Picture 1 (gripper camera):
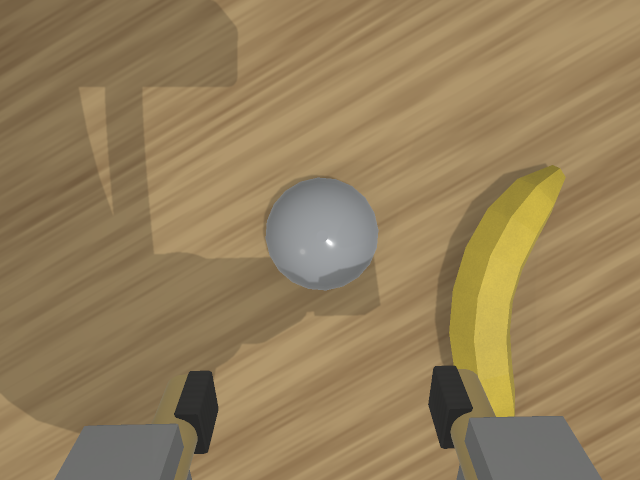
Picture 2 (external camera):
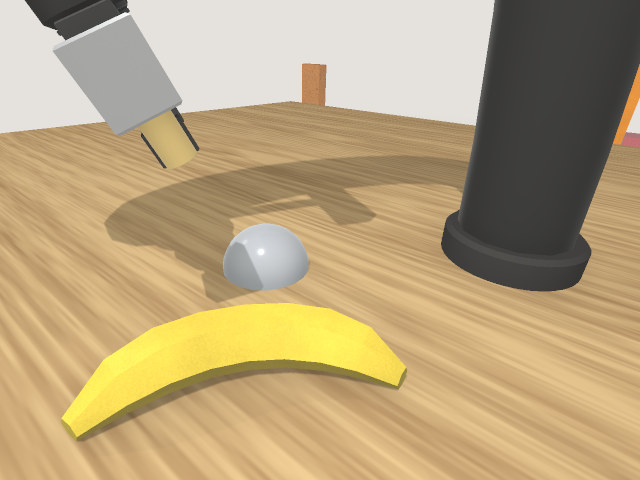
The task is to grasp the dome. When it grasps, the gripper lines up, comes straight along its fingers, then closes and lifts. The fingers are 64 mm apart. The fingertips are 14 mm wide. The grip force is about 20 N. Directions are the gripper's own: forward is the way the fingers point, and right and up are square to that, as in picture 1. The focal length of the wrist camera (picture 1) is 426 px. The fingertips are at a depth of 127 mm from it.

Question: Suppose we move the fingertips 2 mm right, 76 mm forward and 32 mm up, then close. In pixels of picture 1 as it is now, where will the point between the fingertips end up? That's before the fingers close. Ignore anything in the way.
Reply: (324, 193)

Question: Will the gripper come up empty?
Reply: Yes

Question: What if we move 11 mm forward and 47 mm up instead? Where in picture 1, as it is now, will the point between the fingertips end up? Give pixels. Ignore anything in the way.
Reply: (319, 231)

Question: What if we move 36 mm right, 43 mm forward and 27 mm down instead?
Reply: (408, 352)

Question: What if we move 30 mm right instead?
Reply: (422, 385)

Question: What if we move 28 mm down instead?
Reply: (324, 449)
